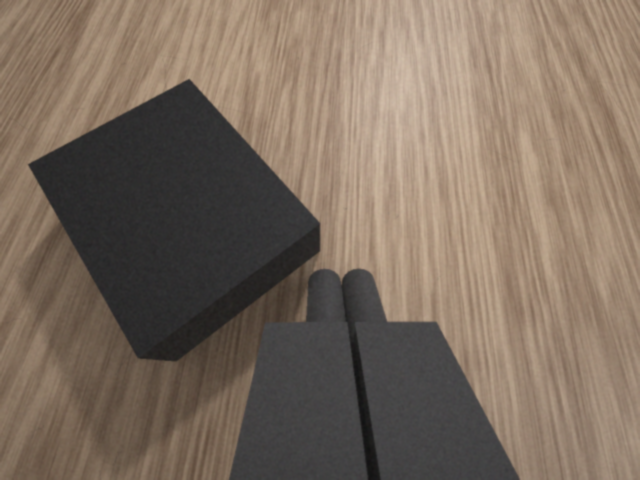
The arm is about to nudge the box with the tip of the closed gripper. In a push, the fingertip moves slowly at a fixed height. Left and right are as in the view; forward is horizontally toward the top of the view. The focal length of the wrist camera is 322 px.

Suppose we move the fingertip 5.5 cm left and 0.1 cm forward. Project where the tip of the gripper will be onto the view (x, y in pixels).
(207, 286)

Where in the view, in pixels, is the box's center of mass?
(183, 210)

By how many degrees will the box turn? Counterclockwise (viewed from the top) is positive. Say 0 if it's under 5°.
-22

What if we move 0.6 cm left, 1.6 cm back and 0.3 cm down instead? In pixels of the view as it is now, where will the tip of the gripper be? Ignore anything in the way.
(325, 329)

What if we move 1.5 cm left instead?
(304, 288)

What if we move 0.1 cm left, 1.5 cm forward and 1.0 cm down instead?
(337, 260)
